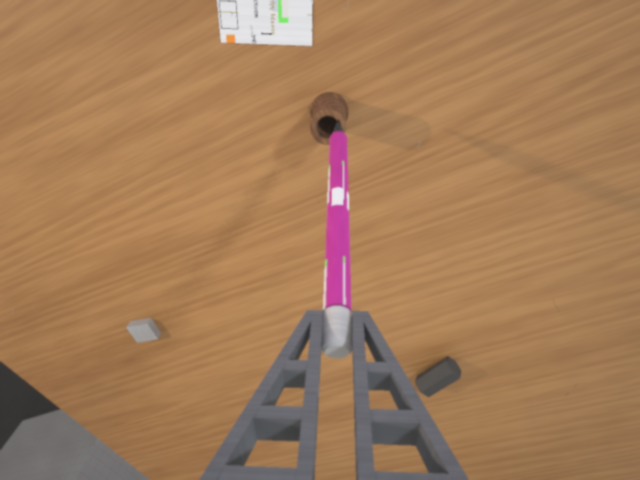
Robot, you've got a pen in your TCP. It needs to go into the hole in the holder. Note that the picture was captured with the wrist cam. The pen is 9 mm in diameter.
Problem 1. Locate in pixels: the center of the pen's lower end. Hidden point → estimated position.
(338, 120)
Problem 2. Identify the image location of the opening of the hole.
(327, 127)
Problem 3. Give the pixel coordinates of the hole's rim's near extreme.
(328, 116)
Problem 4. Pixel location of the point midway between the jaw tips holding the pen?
(337, 316)
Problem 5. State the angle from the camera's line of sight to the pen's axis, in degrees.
26.9°
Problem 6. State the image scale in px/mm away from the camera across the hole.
1.8
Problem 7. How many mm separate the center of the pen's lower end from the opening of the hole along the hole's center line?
6.8 mm
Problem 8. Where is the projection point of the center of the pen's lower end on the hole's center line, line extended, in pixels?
(327, 131)
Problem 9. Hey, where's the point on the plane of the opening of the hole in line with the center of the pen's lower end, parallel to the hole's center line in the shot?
(338, 116)
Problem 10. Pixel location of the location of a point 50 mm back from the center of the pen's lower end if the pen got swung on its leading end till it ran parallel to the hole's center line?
(338, 151)
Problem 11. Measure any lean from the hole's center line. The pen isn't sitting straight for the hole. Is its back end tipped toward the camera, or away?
Away
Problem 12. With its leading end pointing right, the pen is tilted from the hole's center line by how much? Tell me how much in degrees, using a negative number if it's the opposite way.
-0.9
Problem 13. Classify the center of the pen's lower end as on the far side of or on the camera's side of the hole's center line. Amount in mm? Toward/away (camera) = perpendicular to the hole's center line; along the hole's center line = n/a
Camera's side, 6.6 mm
